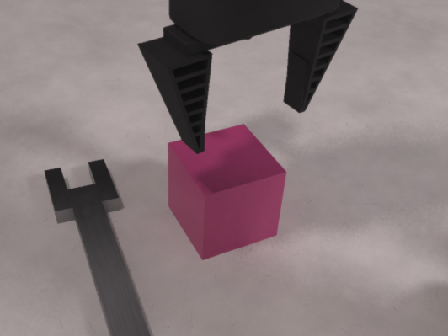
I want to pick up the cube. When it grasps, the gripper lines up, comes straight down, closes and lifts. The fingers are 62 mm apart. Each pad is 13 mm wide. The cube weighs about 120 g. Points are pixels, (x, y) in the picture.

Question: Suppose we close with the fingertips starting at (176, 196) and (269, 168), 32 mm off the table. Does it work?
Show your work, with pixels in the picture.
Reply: Way in: clear.
The fingers overlap it by 19 mm from their tips.
Width at the pads: 50 mm
Once gripped, the pads press on it head-on.
Weight: about 120 g
Center of mass: (223, 190), 1 mm horizontally from the middle of where it's gripped
The pads can hold that.
Answer: Yes
